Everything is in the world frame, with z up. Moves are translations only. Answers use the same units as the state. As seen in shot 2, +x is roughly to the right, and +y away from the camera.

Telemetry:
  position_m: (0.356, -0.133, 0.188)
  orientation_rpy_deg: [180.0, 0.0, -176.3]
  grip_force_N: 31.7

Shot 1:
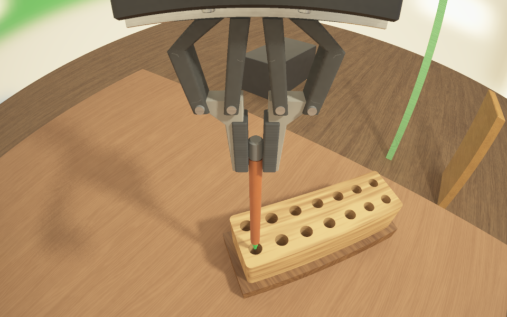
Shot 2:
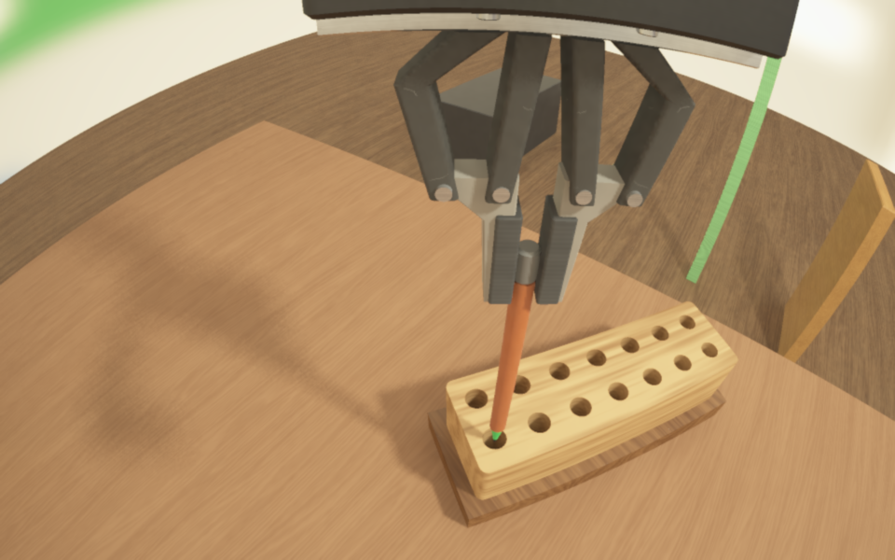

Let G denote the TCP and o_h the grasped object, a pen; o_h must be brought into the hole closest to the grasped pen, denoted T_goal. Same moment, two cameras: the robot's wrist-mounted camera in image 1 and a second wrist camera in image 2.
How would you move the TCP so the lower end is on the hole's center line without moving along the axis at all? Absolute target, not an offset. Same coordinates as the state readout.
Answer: (0.356, -0.131, 0.188)
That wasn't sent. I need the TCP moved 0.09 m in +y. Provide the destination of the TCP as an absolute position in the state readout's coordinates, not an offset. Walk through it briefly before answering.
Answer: Now at (0.356, -0.133, 0.188)
Move by (0.000, 0.090, 0.000)
x: 0.356 + 0.000 = 0.356
y: -0.133 + 0.090 = -0.043
z: 0.188 + 0.000 = 0.188
Answer: (0.356, -0.043, 0.188)
